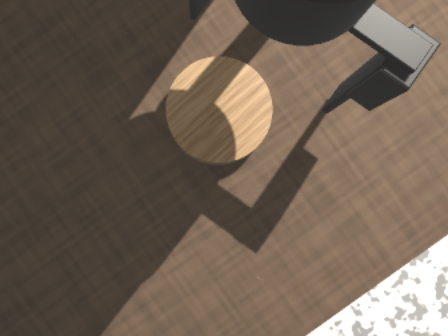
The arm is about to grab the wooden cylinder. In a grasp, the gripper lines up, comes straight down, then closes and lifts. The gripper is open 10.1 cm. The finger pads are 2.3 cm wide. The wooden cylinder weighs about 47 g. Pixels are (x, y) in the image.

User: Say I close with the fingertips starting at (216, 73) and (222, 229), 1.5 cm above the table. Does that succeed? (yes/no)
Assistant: no
